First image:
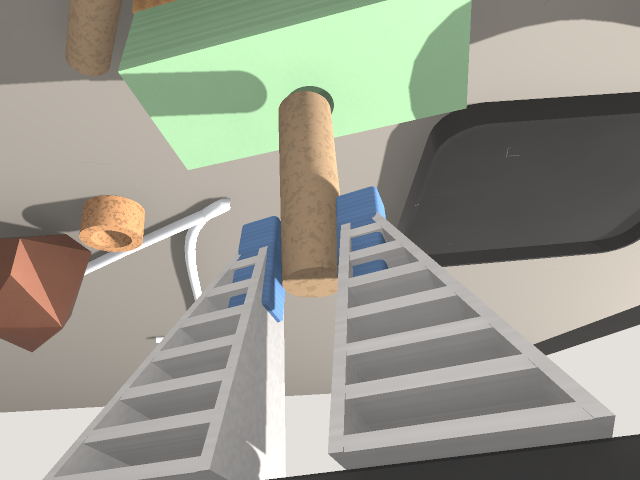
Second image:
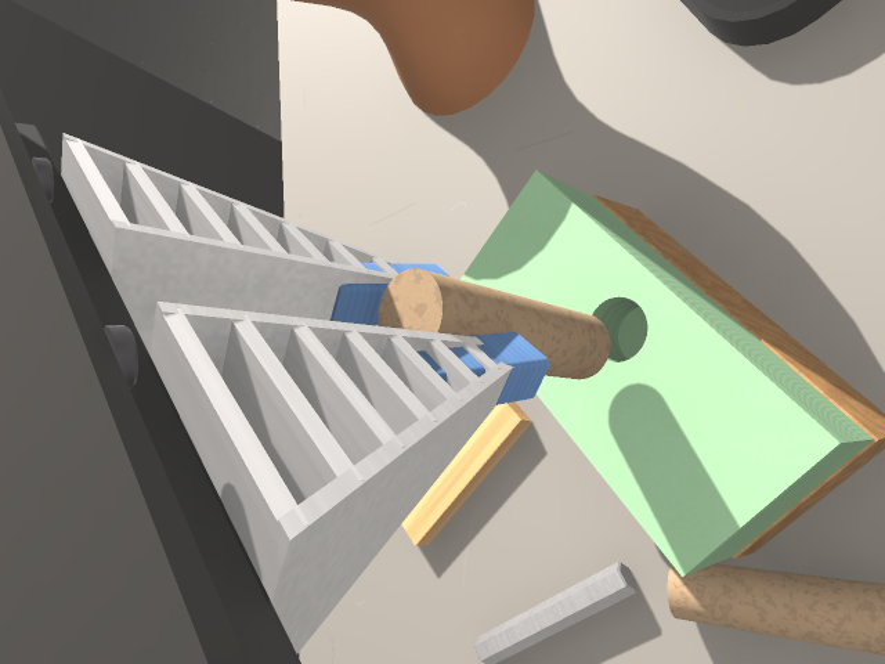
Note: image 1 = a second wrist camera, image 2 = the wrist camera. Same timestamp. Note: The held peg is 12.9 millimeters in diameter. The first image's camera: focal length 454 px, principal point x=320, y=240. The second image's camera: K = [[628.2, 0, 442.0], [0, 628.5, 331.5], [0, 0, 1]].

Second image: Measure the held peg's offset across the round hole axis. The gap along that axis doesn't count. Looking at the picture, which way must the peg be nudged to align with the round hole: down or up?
Up
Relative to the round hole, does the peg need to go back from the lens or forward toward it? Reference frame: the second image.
Forward toward the lens, 3 mm.
